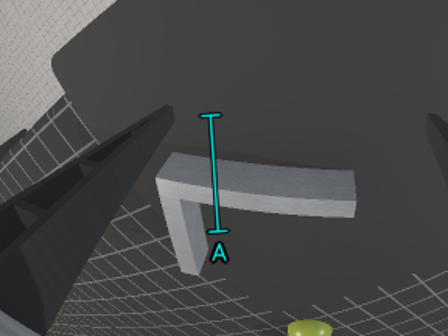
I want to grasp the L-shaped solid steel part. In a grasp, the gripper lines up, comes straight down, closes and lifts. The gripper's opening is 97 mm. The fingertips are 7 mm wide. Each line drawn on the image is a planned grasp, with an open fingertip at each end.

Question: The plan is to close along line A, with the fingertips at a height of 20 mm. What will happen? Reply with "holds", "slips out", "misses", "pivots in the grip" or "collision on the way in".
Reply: holds
